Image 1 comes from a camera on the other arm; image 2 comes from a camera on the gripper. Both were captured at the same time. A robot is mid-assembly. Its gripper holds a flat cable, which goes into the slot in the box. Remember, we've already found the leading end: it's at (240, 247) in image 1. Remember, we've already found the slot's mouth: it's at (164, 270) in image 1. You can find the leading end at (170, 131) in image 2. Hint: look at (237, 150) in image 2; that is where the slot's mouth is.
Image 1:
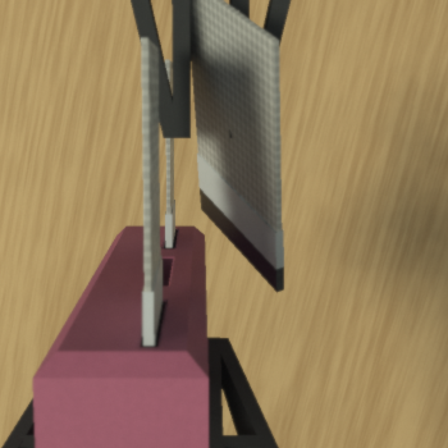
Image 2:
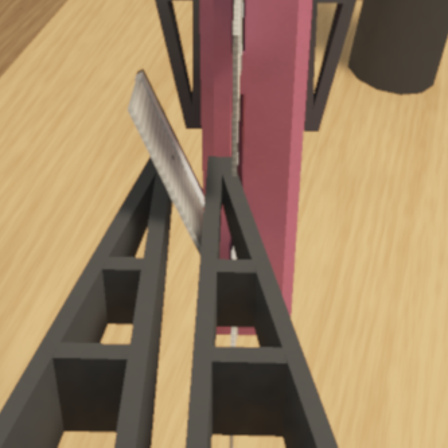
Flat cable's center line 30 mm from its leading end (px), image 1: (230, 56)
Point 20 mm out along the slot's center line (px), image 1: (163, 140)
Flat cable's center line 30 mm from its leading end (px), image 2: (168, 174)
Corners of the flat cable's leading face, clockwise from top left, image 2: (137, 71), (143, 68), (203, 190), (197, 193)
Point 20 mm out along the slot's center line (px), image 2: (234, 226)
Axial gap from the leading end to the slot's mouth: 4.9 mm
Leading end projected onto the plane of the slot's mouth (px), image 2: (172, 114)
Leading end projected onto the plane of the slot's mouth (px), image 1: (240, 279)
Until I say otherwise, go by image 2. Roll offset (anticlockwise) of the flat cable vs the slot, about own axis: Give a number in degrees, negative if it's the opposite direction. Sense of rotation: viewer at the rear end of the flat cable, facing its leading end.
24.9
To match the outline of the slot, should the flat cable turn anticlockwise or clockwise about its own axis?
Clockwise
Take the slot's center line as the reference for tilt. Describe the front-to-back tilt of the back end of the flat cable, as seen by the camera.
Leaning toward the camera
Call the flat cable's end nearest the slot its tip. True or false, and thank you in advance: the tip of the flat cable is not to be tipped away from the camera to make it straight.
True
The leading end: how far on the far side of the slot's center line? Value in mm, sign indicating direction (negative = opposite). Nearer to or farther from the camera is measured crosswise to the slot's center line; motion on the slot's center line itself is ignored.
-7.1
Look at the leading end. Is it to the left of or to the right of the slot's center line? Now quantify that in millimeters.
Left, 12.0 mm
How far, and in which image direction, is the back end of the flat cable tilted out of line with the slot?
2.1° to the right
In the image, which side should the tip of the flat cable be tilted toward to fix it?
Right
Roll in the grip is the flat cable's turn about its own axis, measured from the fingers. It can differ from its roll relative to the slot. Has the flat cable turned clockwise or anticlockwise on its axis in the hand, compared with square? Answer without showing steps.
Anticlockwise
